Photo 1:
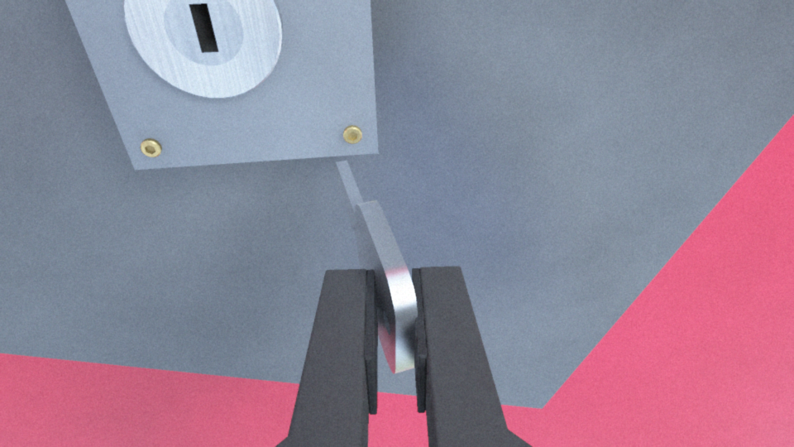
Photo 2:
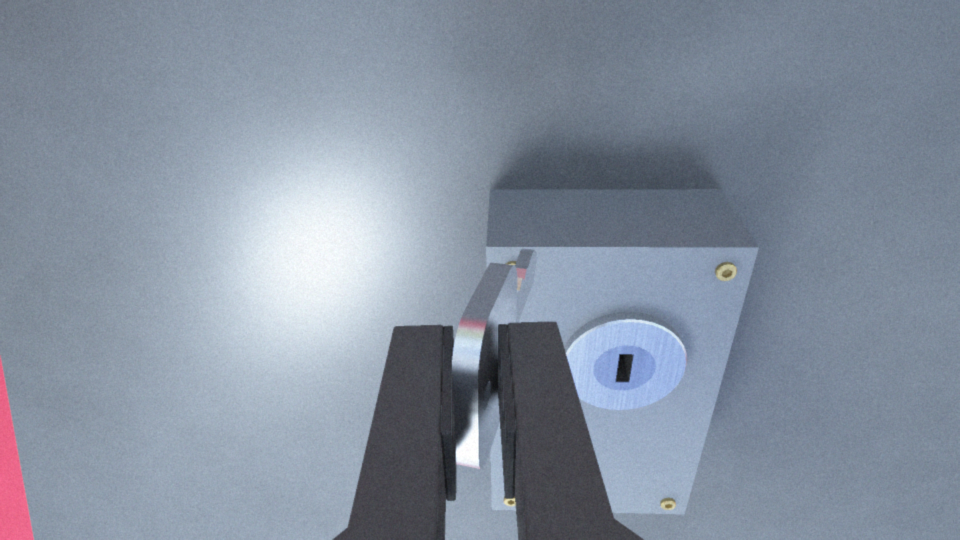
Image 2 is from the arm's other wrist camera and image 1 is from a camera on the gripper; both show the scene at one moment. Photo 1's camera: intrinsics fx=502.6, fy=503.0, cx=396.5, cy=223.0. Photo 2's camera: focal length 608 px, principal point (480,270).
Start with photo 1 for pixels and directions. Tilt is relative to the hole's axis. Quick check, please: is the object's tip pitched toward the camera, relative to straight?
Yes
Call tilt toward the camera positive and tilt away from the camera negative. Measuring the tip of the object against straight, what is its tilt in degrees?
+1.9°
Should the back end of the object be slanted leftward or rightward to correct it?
It should be slanted leftward.
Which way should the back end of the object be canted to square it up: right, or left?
It should be canted left.
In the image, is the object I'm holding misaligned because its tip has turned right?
No
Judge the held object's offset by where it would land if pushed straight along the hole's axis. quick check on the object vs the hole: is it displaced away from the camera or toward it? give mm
away from the camera, 22 mm
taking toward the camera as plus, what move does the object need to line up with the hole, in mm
+22 mm
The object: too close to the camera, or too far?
Too far
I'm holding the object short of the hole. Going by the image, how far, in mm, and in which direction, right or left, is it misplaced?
31 mm, right
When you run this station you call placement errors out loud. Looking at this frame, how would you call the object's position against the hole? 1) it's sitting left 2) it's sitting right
2
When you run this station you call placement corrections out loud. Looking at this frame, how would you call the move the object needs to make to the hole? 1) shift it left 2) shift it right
1
